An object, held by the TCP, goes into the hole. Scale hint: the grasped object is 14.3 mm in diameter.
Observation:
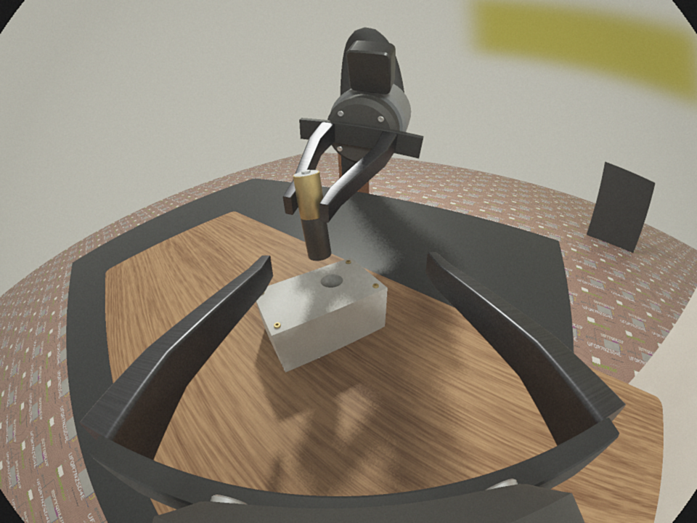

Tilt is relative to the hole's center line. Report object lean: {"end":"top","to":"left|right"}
{"end":"top","to":"left"}

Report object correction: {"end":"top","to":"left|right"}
{"end":"top","to":"right"}

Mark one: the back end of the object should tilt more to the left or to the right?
right

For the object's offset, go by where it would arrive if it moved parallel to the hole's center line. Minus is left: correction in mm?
6 mm

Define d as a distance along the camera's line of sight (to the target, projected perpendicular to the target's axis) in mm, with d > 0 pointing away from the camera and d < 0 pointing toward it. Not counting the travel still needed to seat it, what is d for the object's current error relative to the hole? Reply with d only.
-10

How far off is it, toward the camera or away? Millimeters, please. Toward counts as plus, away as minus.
+10 mm

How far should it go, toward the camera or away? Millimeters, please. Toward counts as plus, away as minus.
-10 mm
